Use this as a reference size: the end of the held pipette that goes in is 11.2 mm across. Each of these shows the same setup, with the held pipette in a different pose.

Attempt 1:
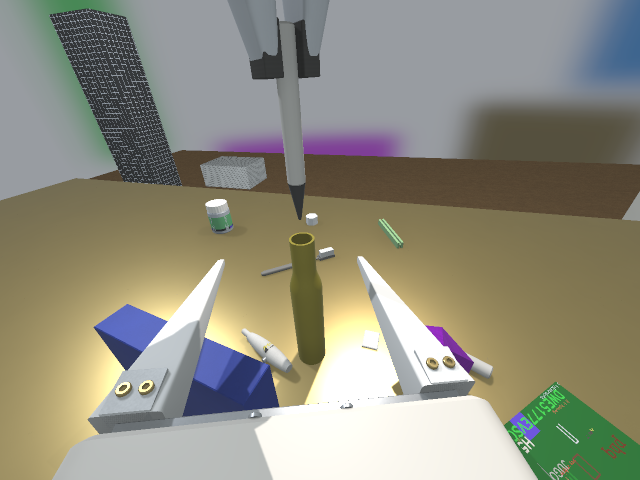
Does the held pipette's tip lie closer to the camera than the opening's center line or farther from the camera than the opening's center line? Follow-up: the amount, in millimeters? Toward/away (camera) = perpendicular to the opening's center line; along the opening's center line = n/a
0.0 mm

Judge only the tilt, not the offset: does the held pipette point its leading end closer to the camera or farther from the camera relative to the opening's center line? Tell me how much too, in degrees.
0°
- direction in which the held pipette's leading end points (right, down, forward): [0.04, 0.85, 0.52]

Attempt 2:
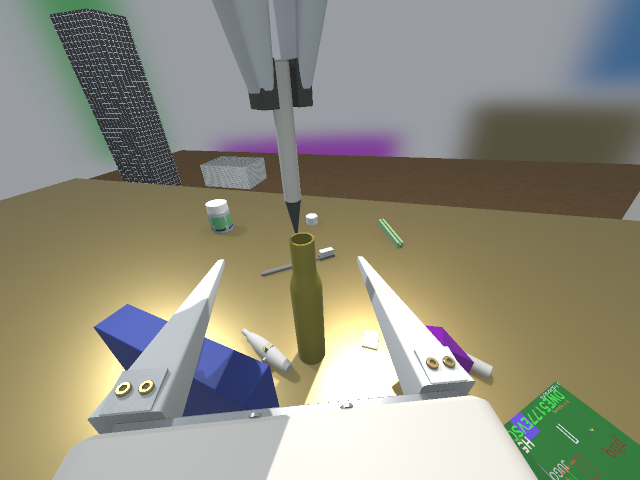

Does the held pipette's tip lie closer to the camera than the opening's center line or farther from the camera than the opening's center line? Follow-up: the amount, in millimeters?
6.6 mm farther

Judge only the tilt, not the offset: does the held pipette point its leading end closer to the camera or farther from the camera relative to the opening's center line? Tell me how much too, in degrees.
0°
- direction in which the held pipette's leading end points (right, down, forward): [0.04, 0.86, 0.51]

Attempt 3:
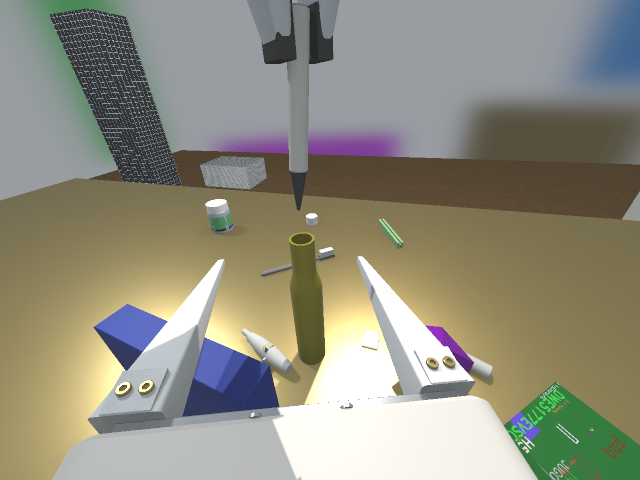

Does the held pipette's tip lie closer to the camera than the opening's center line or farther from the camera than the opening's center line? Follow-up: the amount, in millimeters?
1.7 mm closer

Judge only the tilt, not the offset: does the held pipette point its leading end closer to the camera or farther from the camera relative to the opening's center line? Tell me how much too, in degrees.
4° closer
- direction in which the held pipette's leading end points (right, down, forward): [-0.04, 0.89, 0.45]

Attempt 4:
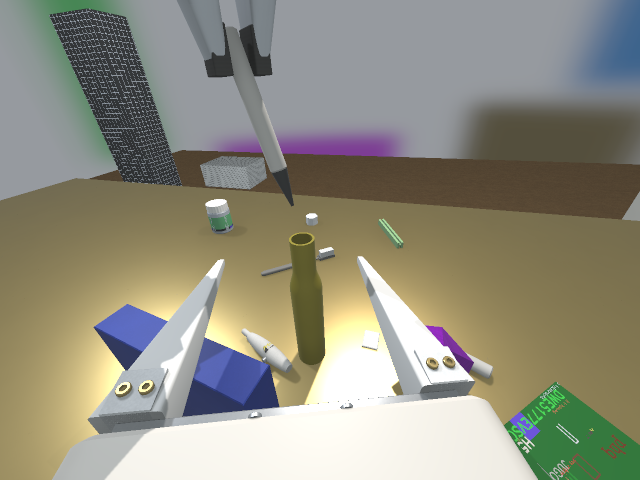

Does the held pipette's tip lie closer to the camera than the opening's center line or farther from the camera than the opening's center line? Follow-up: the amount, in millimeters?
9.6 mm farther

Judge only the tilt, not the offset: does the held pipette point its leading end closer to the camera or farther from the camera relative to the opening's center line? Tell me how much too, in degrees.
10° closer
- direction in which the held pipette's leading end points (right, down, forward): [0.31, 0.87, 0.38]
